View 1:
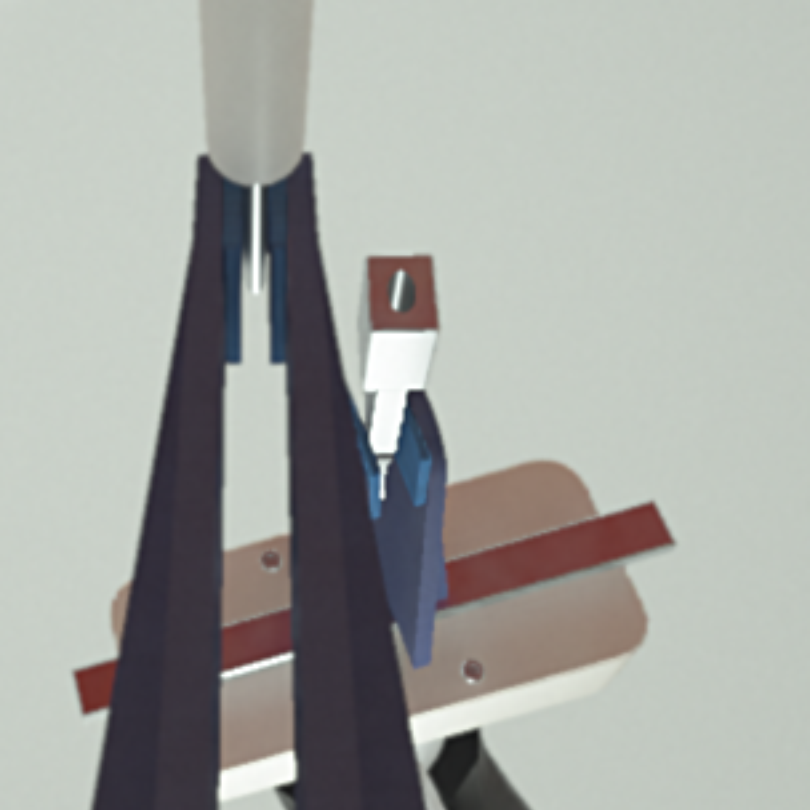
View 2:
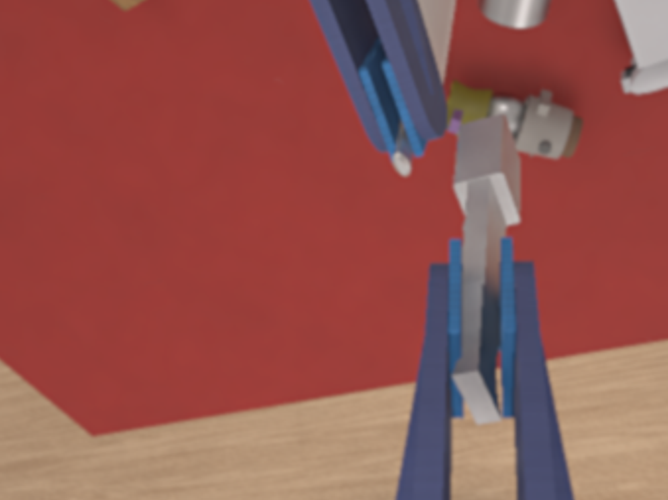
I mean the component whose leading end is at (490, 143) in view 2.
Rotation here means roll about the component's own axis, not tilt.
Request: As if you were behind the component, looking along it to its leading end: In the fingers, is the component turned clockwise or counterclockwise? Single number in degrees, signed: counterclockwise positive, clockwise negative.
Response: 16

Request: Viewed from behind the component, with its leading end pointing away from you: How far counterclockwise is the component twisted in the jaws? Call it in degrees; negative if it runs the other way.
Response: 16

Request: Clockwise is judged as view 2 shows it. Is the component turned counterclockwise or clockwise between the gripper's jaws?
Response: Counterclockwise
